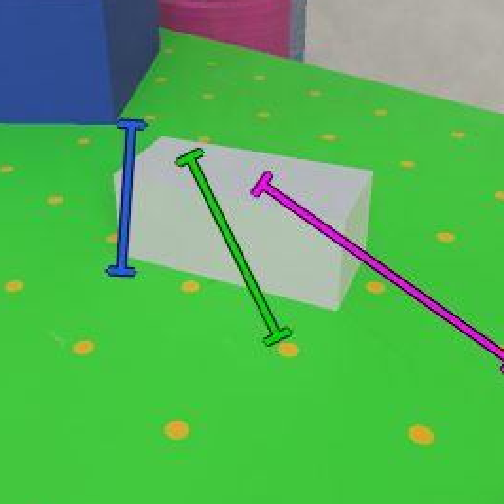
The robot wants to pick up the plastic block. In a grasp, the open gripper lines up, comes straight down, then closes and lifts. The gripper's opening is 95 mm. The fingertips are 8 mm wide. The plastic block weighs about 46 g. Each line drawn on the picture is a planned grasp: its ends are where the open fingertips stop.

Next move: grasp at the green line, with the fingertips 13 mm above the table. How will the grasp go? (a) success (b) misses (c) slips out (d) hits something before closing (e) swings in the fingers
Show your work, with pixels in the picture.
Open fingertips: [189, 157] and [277, 336]
Way in: clear.
The fingers overlap it by 14 mm from their tips.
Width at the pads: 37 mm
Once gripped, the pads press on it about 20° from head-on.
Weight: about 46 g
Center of mass: [241, 215], 8 mm horizontally from the middle of where it's gripped
The pads can hold that.
Answer: a
